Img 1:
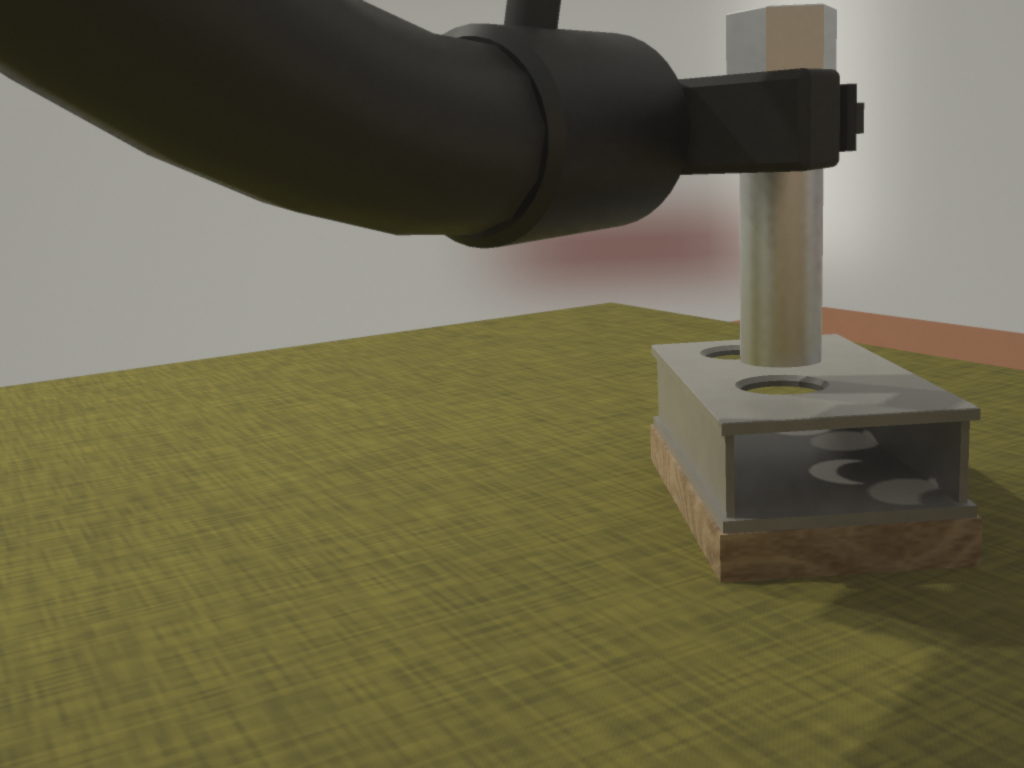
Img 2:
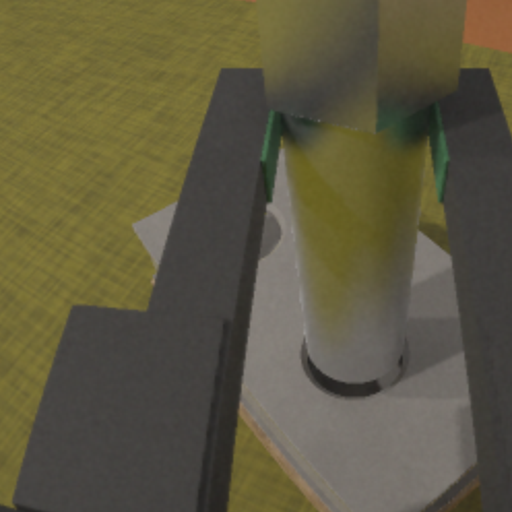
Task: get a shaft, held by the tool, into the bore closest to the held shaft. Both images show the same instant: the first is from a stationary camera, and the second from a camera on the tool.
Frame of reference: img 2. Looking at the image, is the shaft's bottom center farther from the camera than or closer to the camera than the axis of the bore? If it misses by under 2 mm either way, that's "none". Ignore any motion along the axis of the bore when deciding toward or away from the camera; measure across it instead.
none

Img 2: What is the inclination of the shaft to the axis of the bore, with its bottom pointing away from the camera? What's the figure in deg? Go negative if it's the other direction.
-1
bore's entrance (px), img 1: (781, 384)
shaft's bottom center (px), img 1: (780, 360)
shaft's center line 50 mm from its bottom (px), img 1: (780, 229)
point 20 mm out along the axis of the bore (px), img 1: (781, 333)
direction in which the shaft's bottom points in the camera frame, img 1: [0.04, 0.98, 0.20]
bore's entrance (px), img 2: (355, 352)
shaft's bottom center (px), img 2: (355, 340)
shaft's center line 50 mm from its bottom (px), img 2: (355, 236)
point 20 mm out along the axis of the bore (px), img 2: (355, 320)
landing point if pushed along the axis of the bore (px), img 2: (355, 355)
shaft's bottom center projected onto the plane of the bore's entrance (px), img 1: (780, 384)

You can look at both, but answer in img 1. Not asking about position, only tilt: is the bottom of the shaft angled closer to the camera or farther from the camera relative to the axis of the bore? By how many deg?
closer, 1 deg

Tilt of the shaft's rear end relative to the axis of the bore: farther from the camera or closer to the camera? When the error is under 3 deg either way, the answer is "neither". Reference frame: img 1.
neither
